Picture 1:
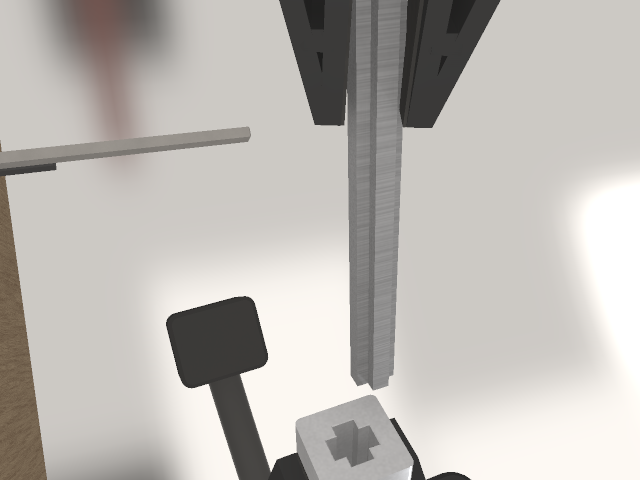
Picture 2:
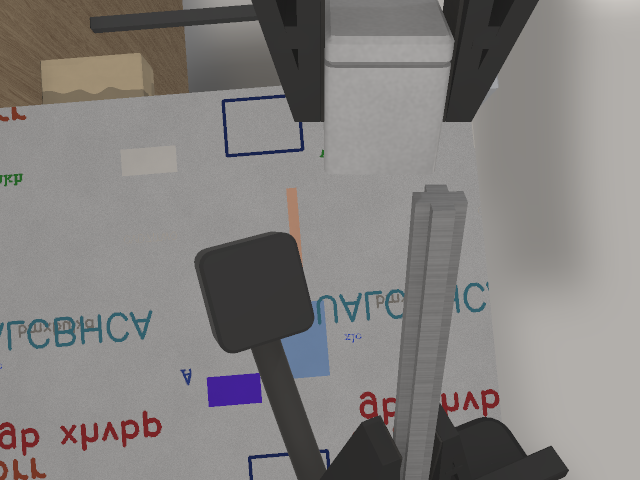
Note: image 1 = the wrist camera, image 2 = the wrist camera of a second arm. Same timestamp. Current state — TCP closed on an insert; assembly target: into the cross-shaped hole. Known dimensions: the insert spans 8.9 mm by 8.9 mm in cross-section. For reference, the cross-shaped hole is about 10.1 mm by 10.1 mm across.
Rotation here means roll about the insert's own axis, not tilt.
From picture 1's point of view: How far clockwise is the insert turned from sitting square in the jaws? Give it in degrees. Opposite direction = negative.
-21
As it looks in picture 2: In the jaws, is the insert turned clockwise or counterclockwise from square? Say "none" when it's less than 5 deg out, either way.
clockwise
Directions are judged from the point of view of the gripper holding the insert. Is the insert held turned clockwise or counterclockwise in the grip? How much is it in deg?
21 deg counterclockwise
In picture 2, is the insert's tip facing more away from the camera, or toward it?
toward
